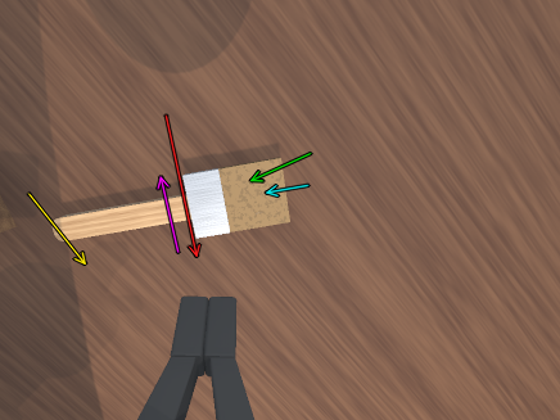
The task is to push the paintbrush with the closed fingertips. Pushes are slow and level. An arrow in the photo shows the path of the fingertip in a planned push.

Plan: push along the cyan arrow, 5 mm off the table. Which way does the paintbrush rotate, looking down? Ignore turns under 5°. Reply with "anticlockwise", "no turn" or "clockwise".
no turn

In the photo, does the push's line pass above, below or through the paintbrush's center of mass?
Through it

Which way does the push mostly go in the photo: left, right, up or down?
left

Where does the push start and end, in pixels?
From [308, 185] to [267, 192]
